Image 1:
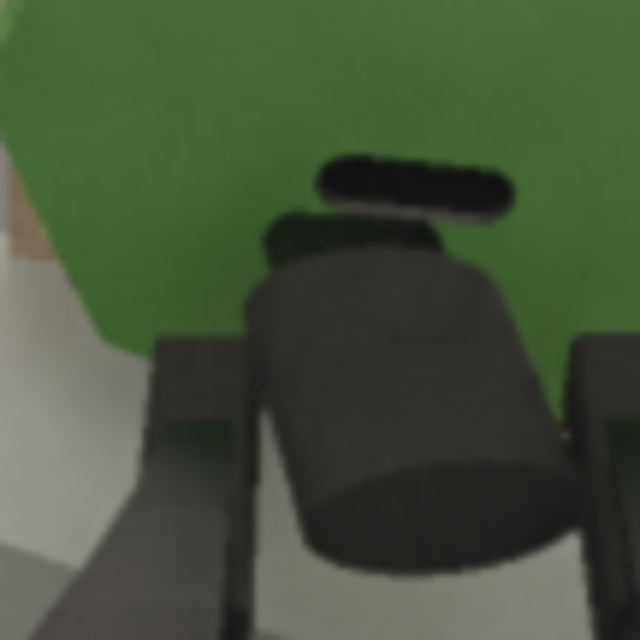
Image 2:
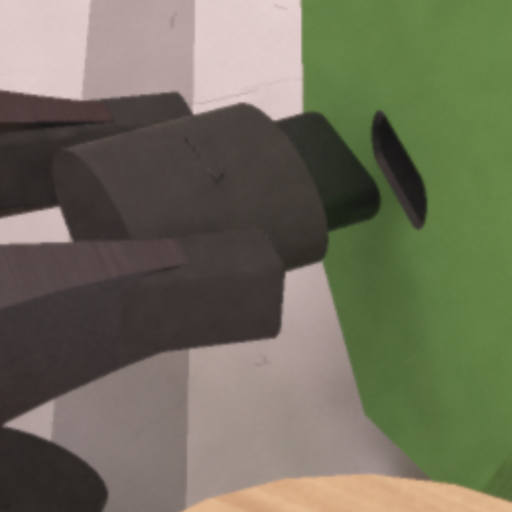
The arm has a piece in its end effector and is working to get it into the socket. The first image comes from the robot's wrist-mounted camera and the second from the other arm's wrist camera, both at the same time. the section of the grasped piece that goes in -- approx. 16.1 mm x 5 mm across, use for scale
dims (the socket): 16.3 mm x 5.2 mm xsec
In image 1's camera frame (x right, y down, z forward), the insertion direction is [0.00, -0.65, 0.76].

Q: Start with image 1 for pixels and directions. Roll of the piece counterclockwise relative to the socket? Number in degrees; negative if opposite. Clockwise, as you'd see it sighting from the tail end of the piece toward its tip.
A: -8
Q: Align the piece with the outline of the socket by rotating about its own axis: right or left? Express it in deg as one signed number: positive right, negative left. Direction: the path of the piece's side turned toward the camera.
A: -8
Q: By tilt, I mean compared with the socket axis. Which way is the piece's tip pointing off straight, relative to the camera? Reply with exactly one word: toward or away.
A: toward
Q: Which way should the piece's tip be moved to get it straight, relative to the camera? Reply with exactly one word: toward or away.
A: away
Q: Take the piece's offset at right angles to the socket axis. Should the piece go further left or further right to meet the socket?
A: right
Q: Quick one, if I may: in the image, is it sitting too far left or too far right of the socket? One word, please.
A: left
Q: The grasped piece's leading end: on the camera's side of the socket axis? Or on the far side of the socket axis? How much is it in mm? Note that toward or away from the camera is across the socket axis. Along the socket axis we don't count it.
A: 1.4 mm to the far side
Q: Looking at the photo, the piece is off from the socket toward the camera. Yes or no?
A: No
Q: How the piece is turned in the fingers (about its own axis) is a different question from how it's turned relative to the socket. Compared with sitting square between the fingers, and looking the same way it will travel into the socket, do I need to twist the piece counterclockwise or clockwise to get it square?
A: counterclockwise
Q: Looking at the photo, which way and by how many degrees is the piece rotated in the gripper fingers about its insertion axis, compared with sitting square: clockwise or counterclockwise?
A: clockwise, 16°
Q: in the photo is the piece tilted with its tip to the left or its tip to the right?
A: left
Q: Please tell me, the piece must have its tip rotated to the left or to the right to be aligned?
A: To the right.
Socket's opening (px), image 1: [416, 190]
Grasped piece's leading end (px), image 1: [350, 235]
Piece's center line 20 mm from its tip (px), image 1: [412, 410]
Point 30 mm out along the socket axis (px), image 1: [432, 456]
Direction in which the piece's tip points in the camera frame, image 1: [-0.22, -0.65, 0.72]
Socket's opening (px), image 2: [398, 169]
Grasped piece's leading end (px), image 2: [344, 163]
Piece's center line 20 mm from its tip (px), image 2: [187, 207]
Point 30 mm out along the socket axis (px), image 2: [131, 201]
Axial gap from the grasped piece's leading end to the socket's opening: 4.0 mm
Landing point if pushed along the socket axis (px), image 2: [379, 159]
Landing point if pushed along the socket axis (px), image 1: [350, 205]
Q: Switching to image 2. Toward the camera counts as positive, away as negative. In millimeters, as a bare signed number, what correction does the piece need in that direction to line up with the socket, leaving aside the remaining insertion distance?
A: 5.8
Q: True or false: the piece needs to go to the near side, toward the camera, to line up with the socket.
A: True
